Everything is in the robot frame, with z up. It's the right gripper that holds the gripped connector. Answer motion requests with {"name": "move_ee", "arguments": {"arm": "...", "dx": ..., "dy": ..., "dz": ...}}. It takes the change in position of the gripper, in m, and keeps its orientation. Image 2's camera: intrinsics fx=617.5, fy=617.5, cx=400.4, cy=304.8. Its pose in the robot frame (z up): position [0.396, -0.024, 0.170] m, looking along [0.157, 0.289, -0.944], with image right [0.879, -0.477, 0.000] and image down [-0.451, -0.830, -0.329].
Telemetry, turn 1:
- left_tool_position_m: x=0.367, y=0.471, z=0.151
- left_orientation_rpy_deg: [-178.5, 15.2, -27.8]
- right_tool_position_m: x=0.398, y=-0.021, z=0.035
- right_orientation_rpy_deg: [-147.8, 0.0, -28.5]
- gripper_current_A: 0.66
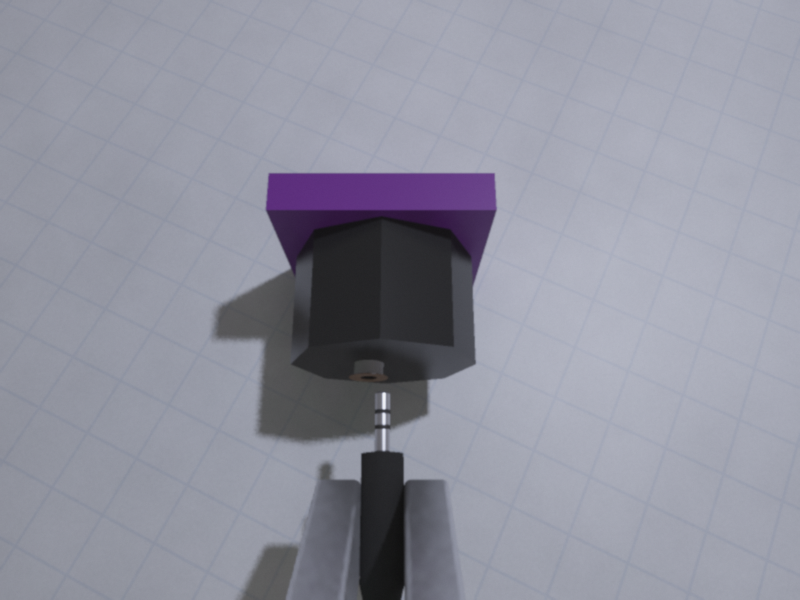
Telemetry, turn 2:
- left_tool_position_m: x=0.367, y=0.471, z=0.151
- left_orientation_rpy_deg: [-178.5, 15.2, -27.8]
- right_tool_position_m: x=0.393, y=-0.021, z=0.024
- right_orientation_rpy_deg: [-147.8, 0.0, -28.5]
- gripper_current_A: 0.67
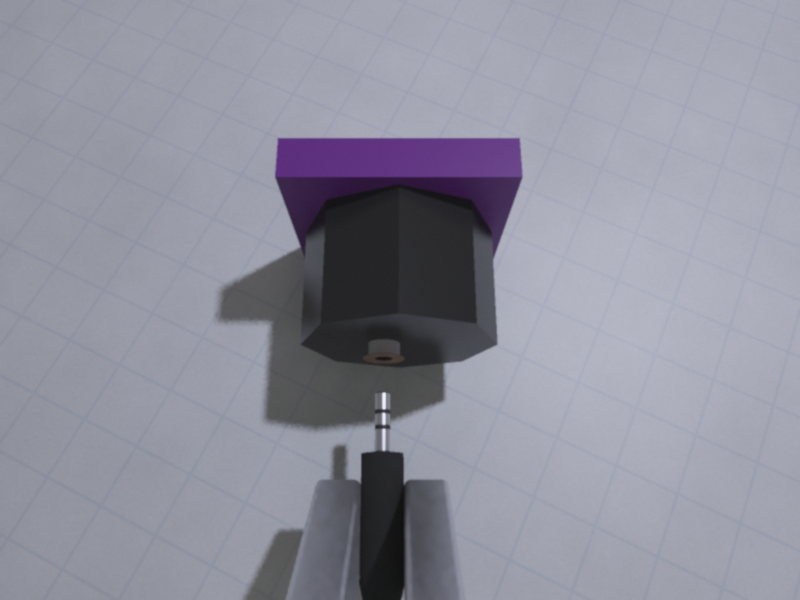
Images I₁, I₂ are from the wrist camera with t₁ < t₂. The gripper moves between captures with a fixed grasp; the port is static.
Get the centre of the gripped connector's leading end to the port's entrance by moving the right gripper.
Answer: {"name": "move_ee", "arguments": {"arm": "right", "dx": 0.004, "dy": 0.007, "dz": 0.000}}
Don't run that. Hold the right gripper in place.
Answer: {"name": "move_ee", "arguments": {"arm": "right", "dx": 0.000, "dy": 0.000, "dz": 0.000}}
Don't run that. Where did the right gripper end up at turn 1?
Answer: x=0.398, y=-0.021, z=0.035
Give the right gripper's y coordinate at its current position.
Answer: -0.021 m
